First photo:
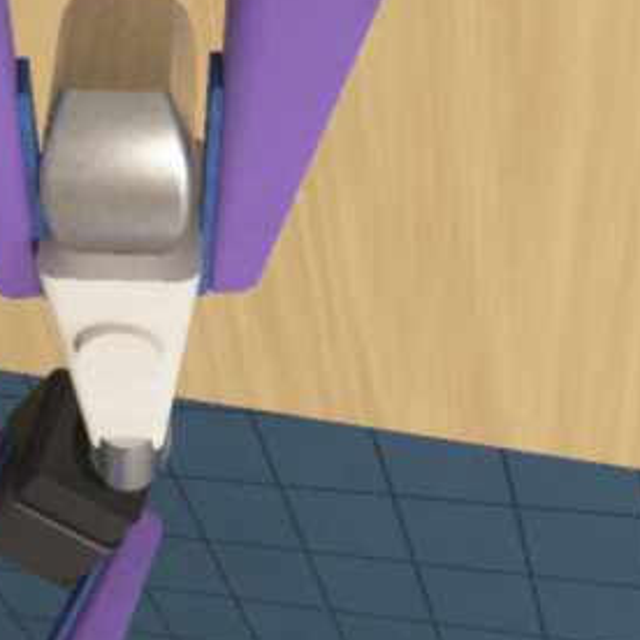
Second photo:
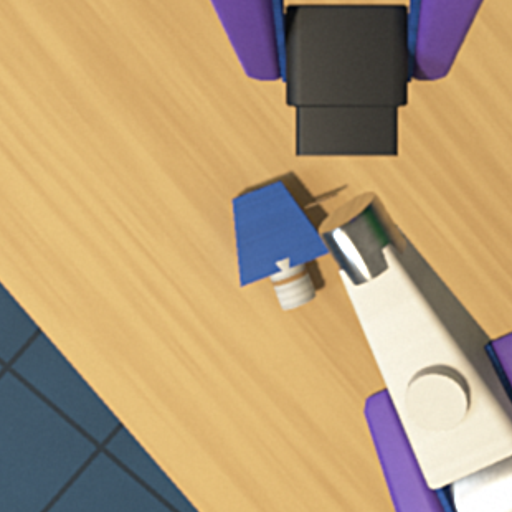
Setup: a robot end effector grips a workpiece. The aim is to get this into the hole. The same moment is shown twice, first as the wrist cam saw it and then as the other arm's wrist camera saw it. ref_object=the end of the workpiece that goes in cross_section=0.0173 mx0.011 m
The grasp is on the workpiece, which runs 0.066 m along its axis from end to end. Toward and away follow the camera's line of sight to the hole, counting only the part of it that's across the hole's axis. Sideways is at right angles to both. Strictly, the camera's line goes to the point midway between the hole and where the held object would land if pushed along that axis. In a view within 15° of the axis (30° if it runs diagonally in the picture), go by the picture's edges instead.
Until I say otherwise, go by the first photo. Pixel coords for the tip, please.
(130, 442)

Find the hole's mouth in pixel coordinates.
(110, 435)

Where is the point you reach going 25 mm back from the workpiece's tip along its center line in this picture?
(126, 316)

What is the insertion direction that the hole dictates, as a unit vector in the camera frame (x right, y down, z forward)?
[-0.46, 0.43, 0.78]

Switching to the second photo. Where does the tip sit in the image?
(346, 211)

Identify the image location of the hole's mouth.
(346, 149)

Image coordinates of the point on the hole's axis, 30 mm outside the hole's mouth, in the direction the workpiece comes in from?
(346, 324)

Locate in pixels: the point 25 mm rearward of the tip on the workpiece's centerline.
(423, 338)

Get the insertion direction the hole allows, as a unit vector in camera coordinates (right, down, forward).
[0.00, -1.00, -0.06]

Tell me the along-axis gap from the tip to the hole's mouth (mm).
9.6

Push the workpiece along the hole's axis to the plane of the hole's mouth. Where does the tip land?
(346, 153)

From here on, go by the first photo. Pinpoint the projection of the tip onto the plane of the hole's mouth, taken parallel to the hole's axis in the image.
(98, 469)

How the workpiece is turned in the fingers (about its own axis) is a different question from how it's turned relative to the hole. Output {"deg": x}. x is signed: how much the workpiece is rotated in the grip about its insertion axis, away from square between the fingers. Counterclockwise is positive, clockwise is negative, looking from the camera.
{"deg": -4.3}

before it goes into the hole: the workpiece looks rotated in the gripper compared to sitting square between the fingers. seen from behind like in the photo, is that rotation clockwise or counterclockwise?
clockwise

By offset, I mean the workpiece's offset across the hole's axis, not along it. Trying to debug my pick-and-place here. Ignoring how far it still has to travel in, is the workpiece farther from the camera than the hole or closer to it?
Closer

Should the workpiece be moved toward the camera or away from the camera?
away from the camera

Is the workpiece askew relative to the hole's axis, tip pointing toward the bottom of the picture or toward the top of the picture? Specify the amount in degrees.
28.9 degrees down

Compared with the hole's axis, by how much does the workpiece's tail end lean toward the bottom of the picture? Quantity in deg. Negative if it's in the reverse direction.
-28.9

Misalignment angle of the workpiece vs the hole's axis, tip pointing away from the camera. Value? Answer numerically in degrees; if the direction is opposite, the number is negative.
11.3

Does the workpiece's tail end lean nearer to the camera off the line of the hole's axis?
Yes

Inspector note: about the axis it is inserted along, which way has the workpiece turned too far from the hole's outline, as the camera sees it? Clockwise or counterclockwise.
counterclockwise

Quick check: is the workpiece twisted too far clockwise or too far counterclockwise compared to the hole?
counterclockwise

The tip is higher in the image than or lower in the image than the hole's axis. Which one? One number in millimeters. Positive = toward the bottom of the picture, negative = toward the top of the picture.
2.6

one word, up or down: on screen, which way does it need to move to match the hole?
up

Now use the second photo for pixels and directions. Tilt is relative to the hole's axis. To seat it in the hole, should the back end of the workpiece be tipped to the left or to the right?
left

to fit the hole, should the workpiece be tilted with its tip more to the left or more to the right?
right
